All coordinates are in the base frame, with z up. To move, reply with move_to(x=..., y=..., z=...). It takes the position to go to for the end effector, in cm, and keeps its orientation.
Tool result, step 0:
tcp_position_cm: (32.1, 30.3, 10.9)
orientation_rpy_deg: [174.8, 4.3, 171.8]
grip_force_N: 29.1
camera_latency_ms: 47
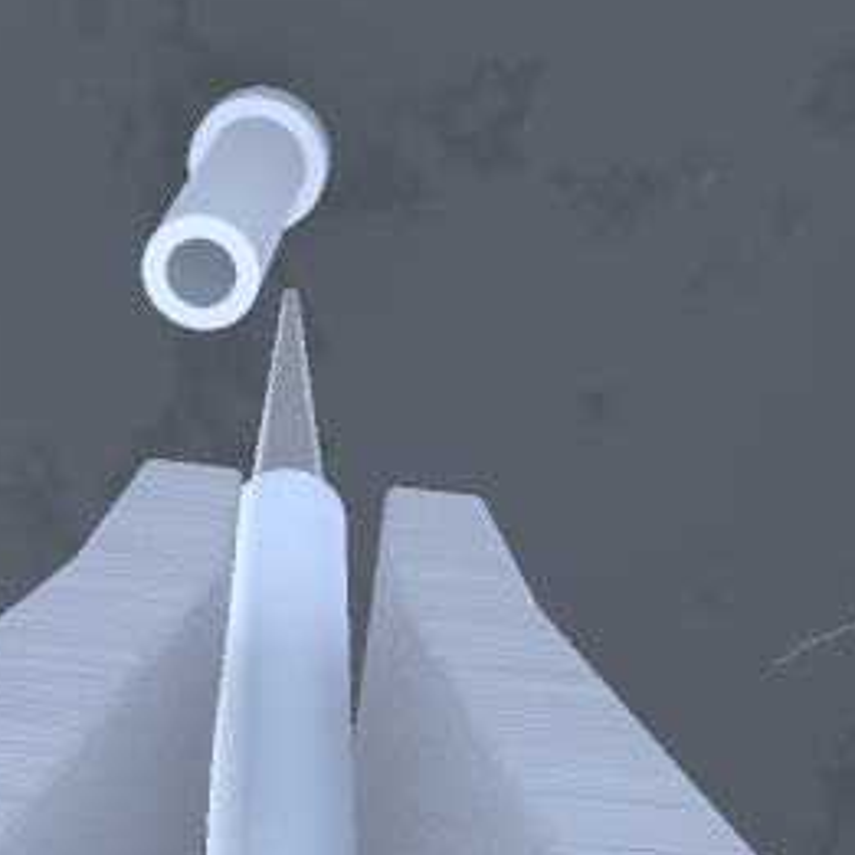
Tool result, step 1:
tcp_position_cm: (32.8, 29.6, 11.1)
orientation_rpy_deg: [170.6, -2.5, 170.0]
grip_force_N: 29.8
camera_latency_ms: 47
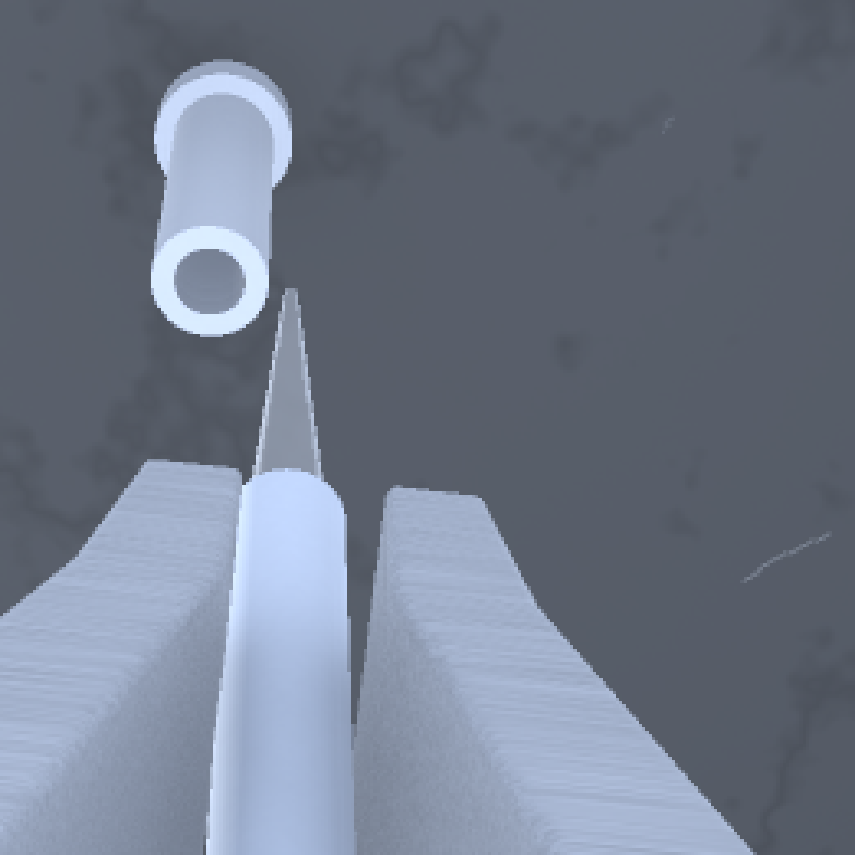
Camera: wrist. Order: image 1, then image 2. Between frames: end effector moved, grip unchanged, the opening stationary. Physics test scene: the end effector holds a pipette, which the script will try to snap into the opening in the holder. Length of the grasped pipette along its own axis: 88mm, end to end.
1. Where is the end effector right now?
(32.8, 29.6, 11.1)

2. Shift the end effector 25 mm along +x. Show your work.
Now at (32.8, 29.6, 11.1)
Move by (2.5, 0.0, 0.0)
x: 32.8 + 2.5 = 35.3
y: 29.6 + 0.0 = 29.6
z: 11.1 + 0.0 = 11.1
So: move_to(x=35.3, y=29.6, z=11.1)

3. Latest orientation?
[170.6, -2.5, 170.0]

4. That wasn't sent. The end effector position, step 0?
(32.1, 30.3, 10.9)
